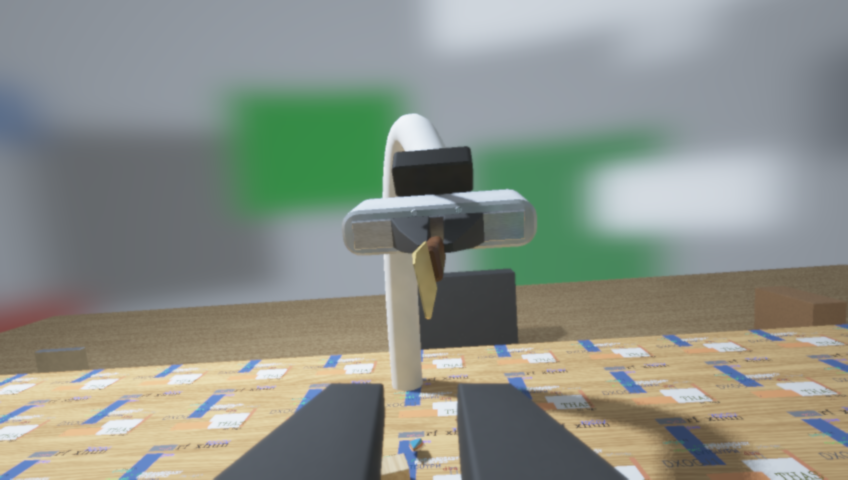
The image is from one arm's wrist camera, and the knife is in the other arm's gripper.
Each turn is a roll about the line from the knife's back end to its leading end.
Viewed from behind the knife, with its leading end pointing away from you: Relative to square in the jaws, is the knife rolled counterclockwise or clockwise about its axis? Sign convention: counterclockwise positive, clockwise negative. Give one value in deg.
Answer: -8.9
